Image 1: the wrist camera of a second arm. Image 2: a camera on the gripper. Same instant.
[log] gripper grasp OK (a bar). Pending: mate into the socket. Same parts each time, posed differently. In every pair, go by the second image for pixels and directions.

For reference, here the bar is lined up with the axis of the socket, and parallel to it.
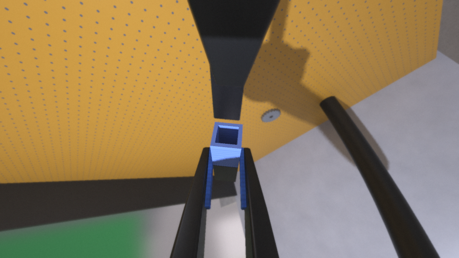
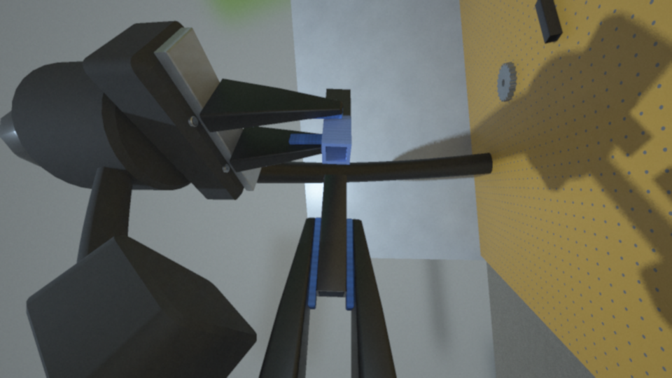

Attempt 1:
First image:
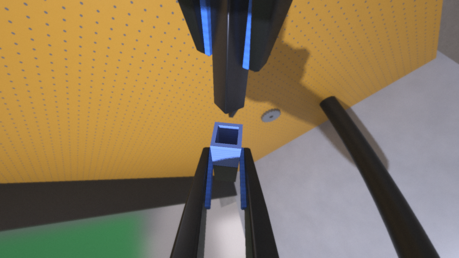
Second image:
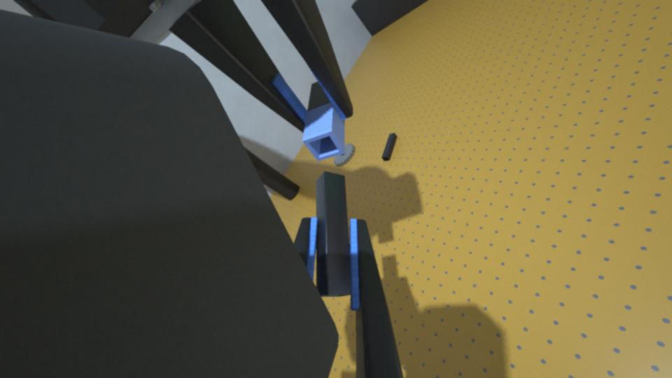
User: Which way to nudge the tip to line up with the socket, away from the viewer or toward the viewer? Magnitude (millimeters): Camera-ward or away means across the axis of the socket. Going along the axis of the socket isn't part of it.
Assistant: toward, 6.2 mm

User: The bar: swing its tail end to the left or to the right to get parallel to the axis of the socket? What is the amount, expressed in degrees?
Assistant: left, 4°

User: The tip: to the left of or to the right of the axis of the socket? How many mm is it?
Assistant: right, 3.7 mm

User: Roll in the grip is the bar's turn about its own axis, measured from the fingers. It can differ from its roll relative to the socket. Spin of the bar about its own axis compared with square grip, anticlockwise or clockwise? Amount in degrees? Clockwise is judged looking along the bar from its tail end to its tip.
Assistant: clockwise, 25°

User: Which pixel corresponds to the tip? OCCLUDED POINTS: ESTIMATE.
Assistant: (330, 178)

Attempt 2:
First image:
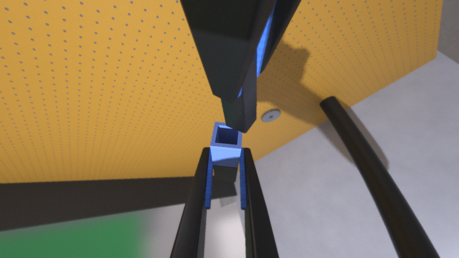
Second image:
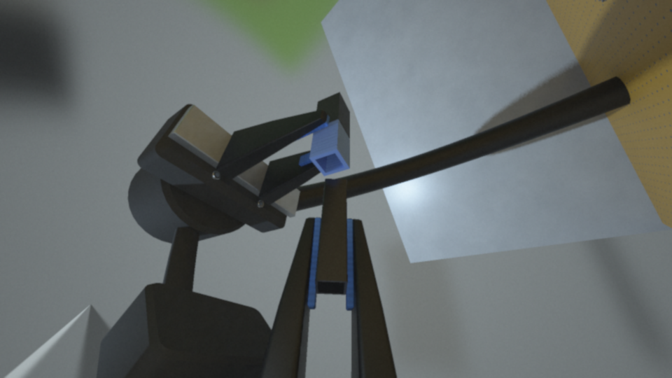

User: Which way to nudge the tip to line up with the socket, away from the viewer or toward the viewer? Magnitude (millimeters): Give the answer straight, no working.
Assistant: toward, 4.9 mm

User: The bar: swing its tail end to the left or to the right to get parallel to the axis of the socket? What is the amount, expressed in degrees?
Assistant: 0°

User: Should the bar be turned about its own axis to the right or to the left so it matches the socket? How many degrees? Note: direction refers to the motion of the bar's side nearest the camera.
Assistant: left, 28°

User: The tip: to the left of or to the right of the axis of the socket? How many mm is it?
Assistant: right, 3.2 mm

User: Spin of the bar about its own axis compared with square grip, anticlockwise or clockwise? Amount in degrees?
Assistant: 0°

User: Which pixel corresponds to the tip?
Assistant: (335, 186)

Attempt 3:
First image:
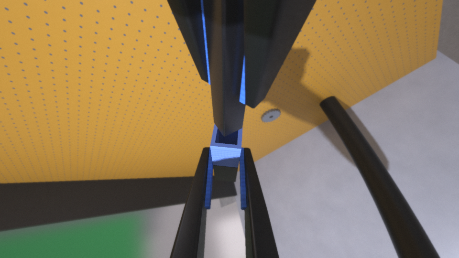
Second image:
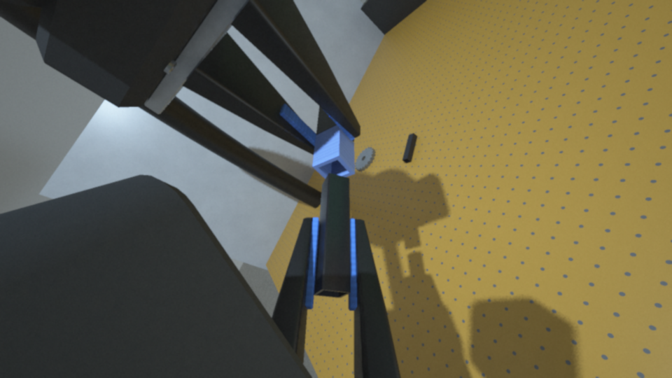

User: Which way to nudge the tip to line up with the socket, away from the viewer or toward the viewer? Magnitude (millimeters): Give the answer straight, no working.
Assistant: toward, 1.4 mm

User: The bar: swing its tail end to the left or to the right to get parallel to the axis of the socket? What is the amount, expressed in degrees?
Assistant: 0°

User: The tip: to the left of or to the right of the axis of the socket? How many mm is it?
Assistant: right, 0.9 mm

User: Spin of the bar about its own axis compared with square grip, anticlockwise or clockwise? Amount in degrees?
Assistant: clockwise, 19°

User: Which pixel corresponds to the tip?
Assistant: (335, 181)
